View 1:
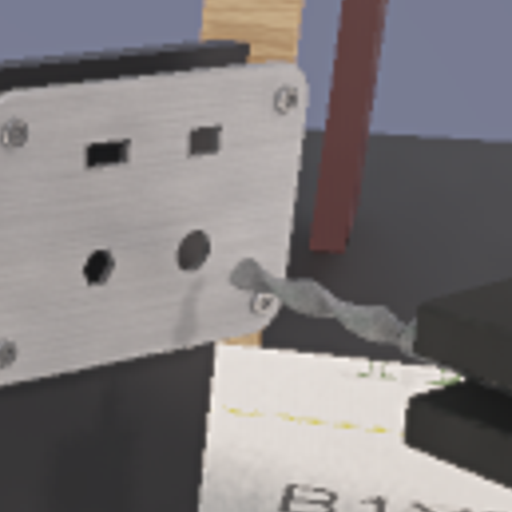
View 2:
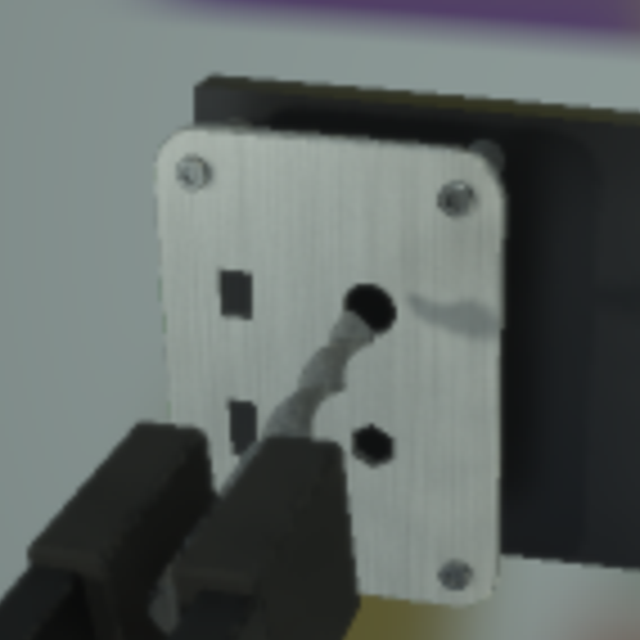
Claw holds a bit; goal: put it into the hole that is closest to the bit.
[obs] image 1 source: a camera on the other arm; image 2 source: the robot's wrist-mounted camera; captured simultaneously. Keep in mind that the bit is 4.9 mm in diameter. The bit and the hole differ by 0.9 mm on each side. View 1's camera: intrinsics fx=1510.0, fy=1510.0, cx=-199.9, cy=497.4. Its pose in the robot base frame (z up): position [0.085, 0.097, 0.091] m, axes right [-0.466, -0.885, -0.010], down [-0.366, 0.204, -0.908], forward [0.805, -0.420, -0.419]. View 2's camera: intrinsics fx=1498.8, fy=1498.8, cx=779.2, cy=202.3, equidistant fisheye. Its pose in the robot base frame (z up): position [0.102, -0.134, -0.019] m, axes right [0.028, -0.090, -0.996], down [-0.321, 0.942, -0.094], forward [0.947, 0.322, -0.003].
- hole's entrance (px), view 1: (193, 251)
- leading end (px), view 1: (238, 270)
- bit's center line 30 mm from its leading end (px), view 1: (395, 330)
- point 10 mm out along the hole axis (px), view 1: (238, 267)
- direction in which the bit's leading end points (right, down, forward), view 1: [-0.48, -0.39, 0.78]
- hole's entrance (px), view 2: (369, 310)
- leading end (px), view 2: (358, 327)
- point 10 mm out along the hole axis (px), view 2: (344, 344)
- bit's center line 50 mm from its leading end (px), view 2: (210, 557)
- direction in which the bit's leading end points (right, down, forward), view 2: [0.00, -0.31, 0.95]
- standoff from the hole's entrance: 8.5 mm
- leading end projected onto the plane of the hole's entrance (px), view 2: (378, 298)
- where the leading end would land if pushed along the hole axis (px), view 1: (200, 257)
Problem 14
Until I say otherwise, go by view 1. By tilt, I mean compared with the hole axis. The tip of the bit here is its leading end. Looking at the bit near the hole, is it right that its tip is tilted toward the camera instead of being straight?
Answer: Yes
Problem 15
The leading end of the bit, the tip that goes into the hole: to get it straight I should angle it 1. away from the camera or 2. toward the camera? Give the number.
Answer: 1
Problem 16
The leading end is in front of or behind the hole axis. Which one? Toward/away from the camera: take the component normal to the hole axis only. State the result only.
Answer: behind
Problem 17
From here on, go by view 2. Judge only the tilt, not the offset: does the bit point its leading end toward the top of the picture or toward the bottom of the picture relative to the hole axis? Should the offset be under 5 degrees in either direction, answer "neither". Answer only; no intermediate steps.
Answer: neither
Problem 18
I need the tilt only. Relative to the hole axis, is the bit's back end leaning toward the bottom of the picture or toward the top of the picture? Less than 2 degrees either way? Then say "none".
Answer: none
